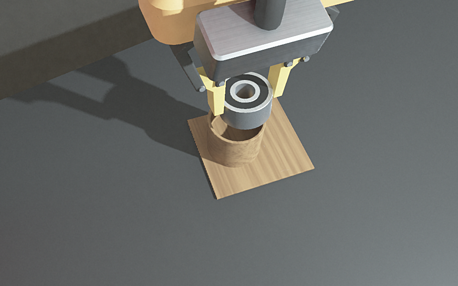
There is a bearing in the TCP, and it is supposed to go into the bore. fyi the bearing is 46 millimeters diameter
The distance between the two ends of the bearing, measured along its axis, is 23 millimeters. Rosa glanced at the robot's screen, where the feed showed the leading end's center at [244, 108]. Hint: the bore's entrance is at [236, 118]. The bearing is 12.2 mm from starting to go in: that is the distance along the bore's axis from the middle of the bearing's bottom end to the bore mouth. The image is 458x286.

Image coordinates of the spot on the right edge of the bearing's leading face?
[271, 110]
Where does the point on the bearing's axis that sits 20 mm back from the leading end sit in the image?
[244, 93]
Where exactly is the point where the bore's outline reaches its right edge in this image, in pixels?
[262, 122]
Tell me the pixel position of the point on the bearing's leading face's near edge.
[241, 129]
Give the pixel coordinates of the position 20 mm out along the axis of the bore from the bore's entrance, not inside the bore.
[238, 105]
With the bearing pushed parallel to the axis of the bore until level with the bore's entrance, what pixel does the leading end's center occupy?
[243, 116]
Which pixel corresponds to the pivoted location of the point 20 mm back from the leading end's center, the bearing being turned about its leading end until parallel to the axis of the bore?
[247, 94]
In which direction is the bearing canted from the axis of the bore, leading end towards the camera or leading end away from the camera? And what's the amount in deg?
towards, 2 degrees
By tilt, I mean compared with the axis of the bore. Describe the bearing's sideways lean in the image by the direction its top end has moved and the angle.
Left, 5°
